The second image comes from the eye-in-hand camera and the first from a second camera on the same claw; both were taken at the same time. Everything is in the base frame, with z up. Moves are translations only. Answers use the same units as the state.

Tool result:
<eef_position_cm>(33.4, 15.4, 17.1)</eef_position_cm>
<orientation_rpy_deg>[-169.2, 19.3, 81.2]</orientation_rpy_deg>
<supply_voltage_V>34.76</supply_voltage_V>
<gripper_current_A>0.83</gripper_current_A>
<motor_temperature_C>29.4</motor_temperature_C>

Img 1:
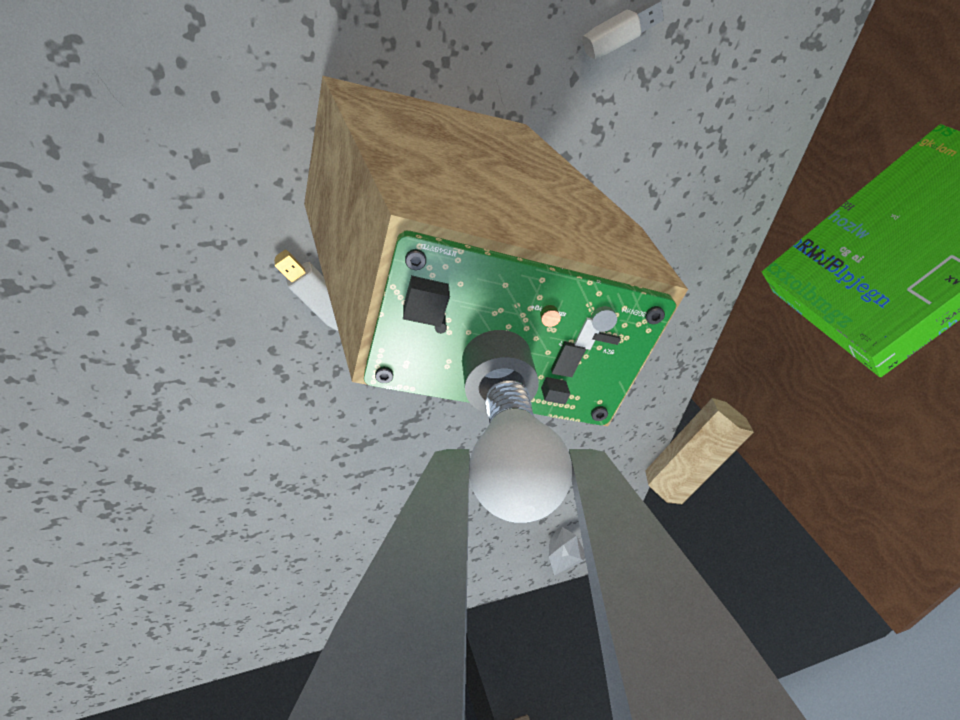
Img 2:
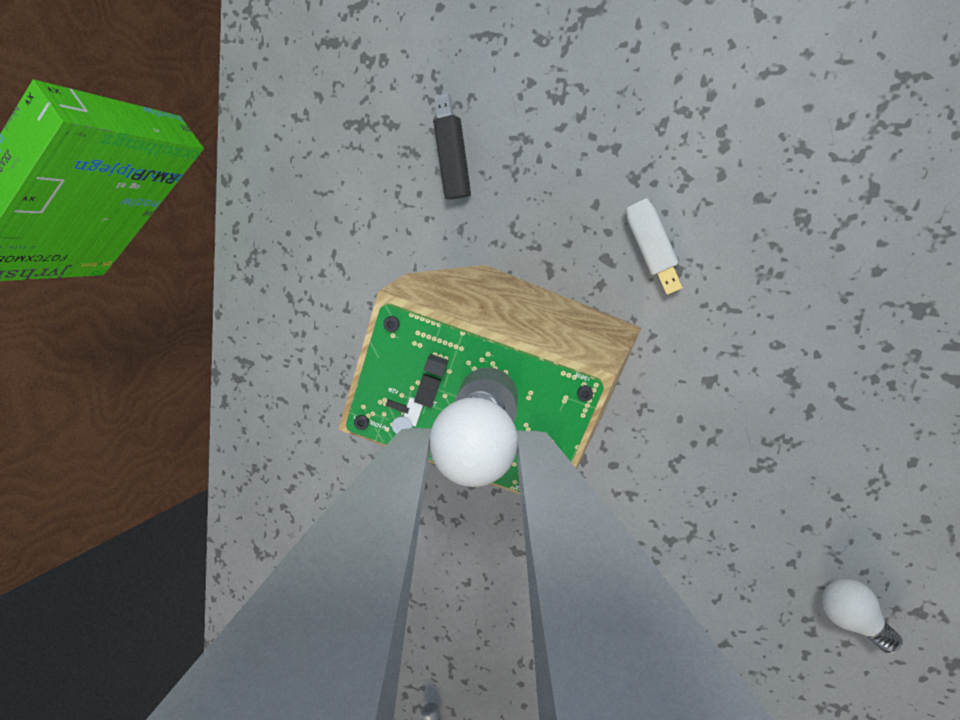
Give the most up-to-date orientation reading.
[-169.2, 19.3, 81.2]
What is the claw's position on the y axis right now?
15.4
